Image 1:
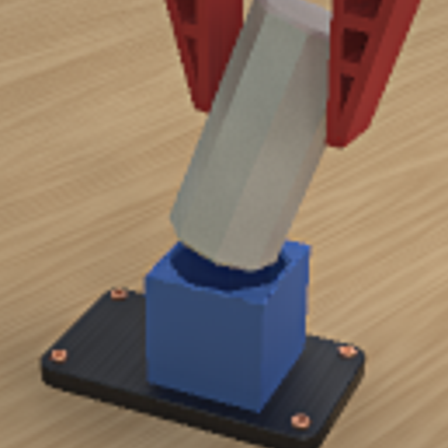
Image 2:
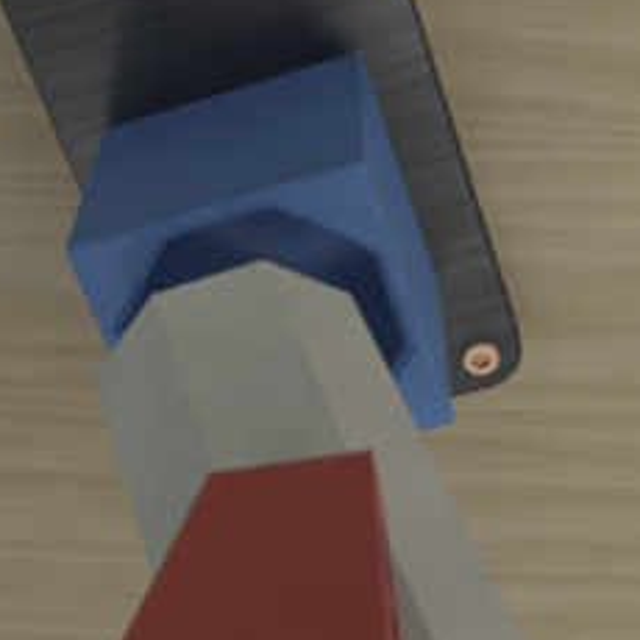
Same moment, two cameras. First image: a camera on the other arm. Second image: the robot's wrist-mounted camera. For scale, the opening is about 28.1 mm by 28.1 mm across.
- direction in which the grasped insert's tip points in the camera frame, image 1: [-0.36, 0.80, 0.49]
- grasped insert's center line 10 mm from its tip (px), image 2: (255, 432)
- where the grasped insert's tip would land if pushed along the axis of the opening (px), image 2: (232, 338)
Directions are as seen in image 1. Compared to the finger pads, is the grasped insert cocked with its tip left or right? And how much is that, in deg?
left, 14°
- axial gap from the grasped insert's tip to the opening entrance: 5.8 mm
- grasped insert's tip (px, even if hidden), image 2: (229, 366)
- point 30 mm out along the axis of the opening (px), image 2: (250, 506)
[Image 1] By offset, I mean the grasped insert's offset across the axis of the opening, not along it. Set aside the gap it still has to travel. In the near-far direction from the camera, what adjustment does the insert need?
Move it farther from the camera.
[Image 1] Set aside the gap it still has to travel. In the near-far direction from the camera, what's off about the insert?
It's too near the camera.
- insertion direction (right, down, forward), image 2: [0.03, -0.43, 0.90]
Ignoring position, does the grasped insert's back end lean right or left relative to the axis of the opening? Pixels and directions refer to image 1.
right
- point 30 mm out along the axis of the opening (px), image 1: (231, 151)
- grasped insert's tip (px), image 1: (220, 243)
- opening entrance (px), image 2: (263, 340)
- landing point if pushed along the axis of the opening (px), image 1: (220, 263)
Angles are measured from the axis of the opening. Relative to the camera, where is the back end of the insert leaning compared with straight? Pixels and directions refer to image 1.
Away from the camera
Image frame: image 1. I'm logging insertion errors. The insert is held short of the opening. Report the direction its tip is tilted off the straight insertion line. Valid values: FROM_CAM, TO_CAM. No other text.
TO_CAM
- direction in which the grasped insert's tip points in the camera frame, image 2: [-0.28, -0.58, 0.76]
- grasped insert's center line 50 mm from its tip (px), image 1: (296, 59)
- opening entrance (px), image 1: (229, 259)
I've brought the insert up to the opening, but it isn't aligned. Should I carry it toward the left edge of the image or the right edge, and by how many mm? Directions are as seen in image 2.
The right edge, 3.2 mm
